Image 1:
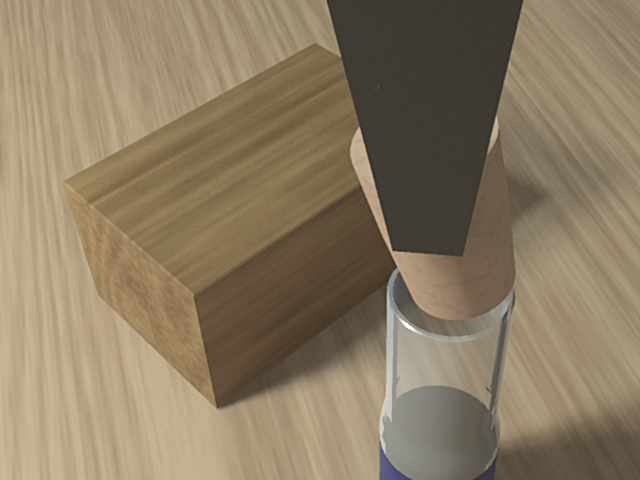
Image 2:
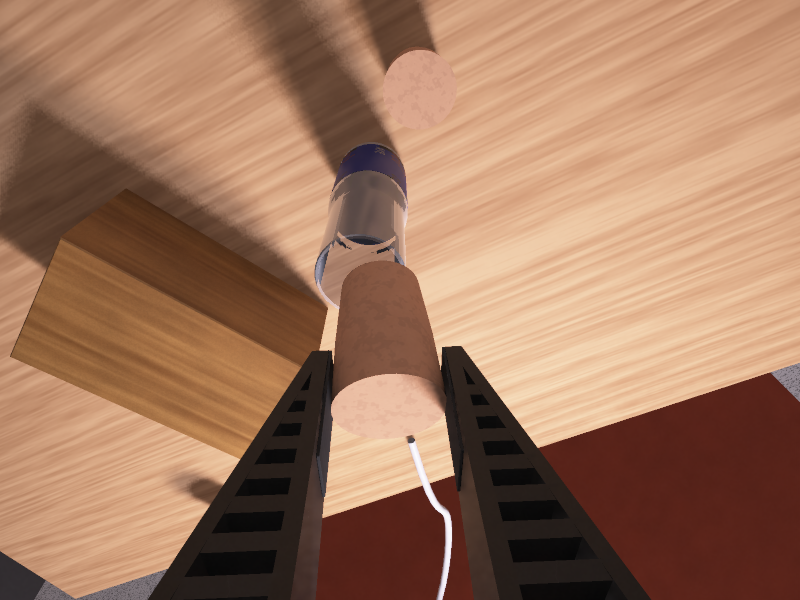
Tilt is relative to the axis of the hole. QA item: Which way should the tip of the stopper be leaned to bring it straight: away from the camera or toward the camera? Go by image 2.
The tip should be leaned 13° away from the camera.
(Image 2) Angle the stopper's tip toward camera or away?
away
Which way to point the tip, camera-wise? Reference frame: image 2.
Away from the camera.
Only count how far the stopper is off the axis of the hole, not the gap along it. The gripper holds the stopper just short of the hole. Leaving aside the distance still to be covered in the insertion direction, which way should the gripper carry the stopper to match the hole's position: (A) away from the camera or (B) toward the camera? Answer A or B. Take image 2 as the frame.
A
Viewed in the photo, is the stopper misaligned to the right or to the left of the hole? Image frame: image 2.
Right
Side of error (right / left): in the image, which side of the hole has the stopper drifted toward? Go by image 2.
Right
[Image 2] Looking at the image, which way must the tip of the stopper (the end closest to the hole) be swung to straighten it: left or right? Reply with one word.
right
